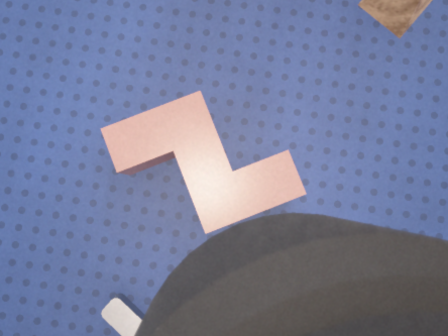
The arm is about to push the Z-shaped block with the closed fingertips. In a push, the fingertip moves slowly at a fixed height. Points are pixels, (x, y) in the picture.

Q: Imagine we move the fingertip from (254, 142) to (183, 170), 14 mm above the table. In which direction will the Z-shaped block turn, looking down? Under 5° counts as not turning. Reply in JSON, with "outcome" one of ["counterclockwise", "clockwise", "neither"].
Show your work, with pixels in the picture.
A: In the picture, it goes mostly left.
The center of mass is at (203, 163).
The push's line passes through the center of mass.
Pushing left, through the center of mass, slides it with almost no turn.
Answer: {"outcome": "neither"}
